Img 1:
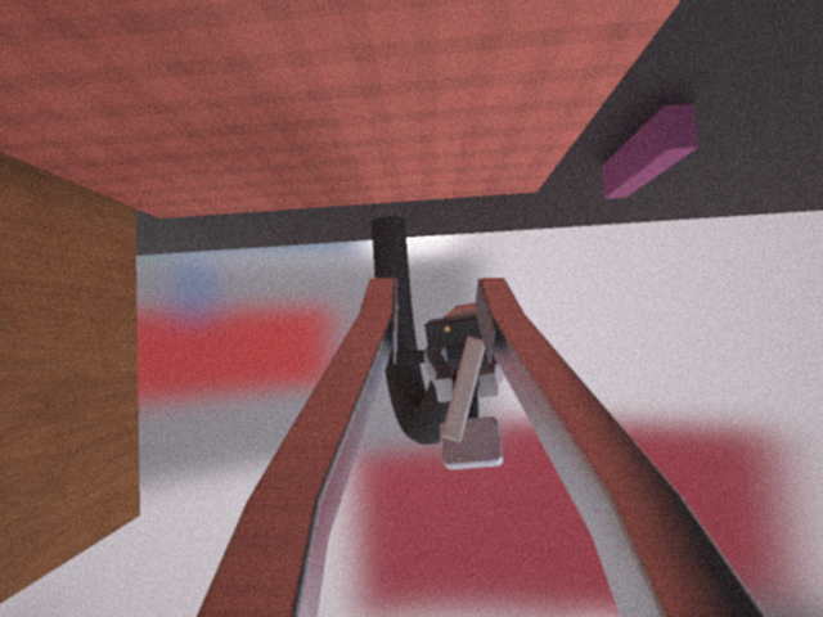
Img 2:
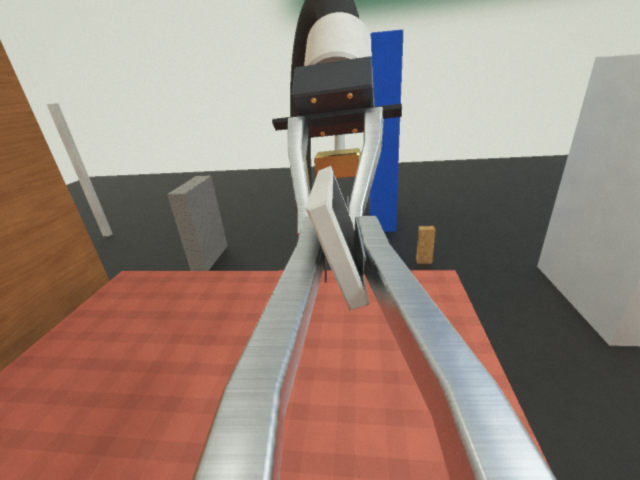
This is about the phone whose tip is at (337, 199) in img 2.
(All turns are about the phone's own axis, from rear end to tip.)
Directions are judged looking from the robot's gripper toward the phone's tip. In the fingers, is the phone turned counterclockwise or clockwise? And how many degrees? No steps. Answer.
22.2 deg counterclockwise

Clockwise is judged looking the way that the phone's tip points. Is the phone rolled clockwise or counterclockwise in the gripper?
Counterclockwise

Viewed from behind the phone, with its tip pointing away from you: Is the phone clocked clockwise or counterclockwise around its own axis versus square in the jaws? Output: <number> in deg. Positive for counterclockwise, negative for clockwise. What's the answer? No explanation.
22.2
